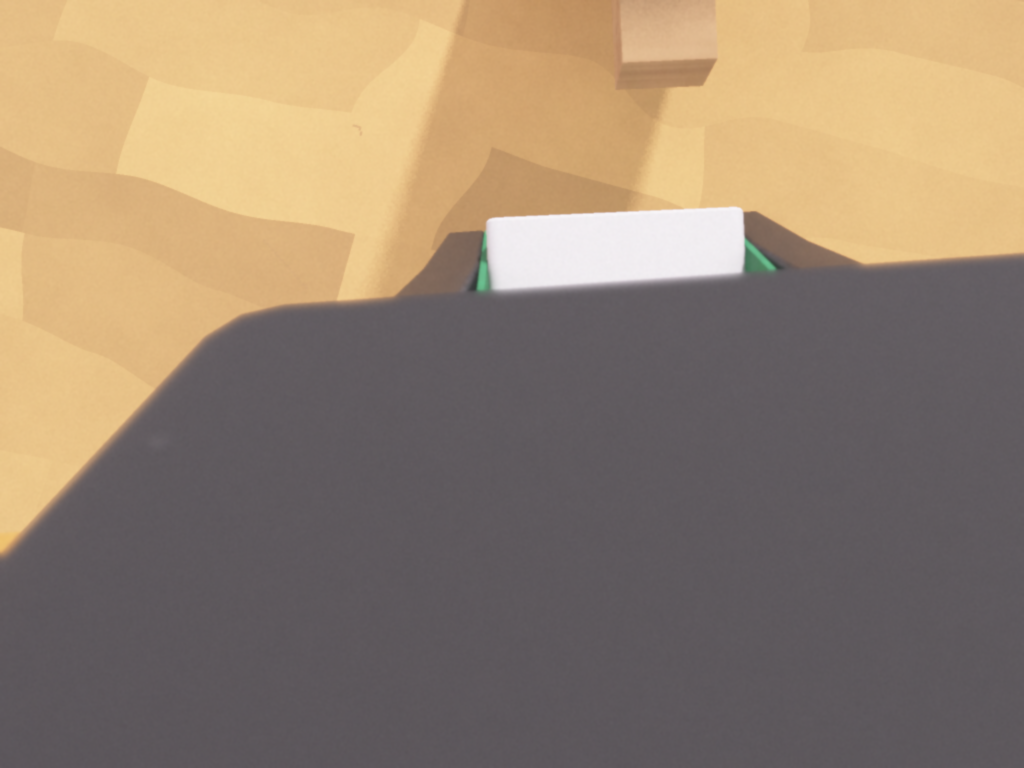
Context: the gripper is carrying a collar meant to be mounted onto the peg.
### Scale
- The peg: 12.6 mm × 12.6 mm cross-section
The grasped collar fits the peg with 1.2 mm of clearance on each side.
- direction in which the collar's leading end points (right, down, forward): [-0.04, -1.00, 0.02]
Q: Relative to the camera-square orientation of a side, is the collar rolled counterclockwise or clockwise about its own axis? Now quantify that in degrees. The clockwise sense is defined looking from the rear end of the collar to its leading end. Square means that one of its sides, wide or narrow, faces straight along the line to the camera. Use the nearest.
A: clockwise, 3.8 degrees
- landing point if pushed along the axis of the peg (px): (600, 78)
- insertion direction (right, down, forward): [-0.04, -1.00, 0.02]
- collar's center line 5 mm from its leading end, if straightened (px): (608, 269)
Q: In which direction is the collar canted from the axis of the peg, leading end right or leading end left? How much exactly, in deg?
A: 0.0 degrees
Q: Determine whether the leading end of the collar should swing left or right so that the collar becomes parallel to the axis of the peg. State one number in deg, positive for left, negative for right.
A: 0.0
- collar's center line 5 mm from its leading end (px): (608, 269)
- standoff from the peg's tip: 21.5 mm
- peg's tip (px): (664, 74)
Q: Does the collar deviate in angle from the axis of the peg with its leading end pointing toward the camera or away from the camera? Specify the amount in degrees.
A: 0.0 degrees
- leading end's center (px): (607, 233)
